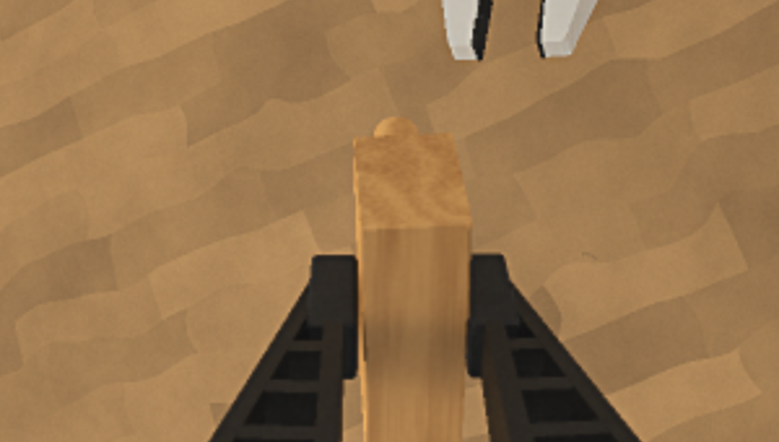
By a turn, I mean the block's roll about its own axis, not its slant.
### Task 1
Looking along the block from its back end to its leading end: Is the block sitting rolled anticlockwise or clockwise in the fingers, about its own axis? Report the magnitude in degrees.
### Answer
Anticlockwise, 1°
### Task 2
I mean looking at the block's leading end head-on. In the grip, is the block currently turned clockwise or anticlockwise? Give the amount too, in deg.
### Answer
Clockwise, 1°
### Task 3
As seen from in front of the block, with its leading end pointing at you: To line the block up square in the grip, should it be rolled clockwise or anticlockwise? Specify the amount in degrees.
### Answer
Anticlockwise, 1°
